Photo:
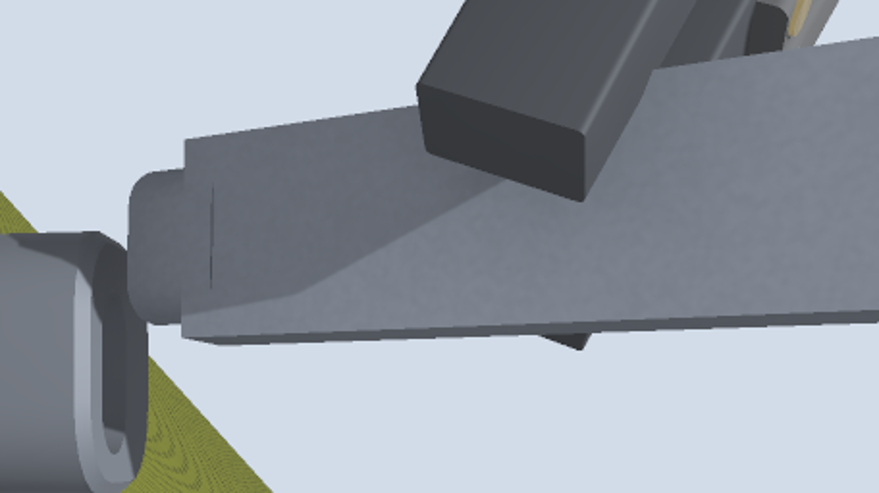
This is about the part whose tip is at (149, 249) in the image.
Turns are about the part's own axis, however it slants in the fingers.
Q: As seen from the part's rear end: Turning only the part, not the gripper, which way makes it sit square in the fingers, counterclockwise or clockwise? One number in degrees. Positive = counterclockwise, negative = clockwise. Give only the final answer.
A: -25
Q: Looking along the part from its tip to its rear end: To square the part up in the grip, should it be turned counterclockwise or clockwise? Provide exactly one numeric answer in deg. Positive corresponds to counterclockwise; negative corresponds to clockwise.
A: 25
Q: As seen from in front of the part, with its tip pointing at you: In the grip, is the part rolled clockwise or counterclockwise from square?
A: clockwise
